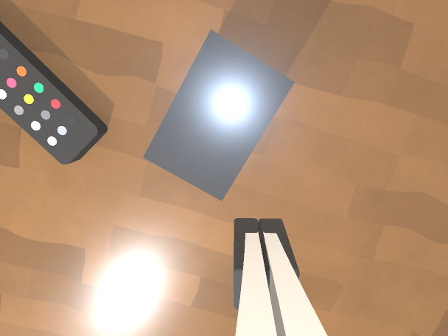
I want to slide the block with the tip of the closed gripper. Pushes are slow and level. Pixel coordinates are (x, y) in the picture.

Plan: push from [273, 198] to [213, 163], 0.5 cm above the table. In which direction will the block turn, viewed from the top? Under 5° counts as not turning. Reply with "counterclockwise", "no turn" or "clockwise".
clockwise
